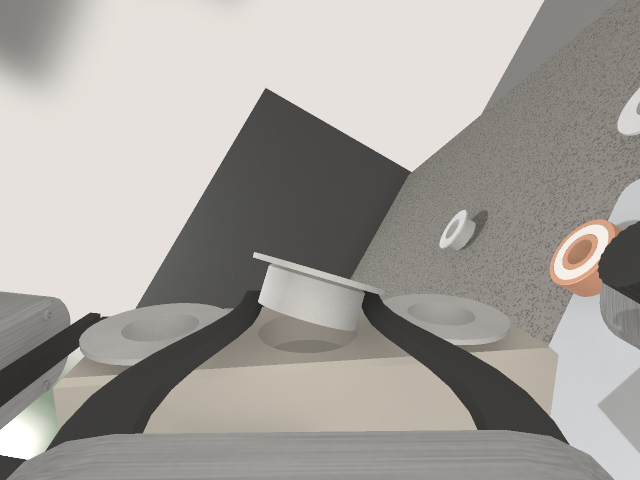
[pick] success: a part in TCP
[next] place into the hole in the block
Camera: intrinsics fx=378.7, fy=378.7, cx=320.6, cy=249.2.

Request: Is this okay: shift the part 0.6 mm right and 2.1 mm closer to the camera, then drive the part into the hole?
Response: Not yet. That move goes the wrong way. Tilt the part's back end 16.7 deg left and 14.5 deg closer to the camera, pivoting on its leading end. Move the part 0.6 mm right and 2.1 mm farther from the camera. Then guide it straight in.
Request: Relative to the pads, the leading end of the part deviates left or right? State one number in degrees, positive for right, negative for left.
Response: -16.5
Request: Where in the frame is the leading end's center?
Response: (306, 314)
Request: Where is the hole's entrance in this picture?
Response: (308, 330)
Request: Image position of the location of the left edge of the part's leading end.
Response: (258, 300)
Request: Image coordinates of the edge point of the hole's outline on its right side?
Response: (356, 330)
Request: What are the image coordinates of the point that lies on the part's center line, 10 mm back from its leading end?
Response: (313, 289)
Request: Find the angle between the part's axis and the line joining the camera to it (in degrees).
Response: 83.9
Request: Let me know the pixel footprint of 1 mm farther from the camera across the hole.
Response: 1.0
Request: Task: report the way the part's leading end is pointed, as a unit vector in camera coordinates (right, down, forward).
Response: [-0.28, 0.96, -0.07]
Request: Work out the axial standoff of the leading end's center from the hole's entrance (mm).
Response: 7.3
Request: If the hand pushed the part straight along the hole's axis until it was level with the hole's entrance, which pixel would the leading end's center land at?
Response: (306, 332)
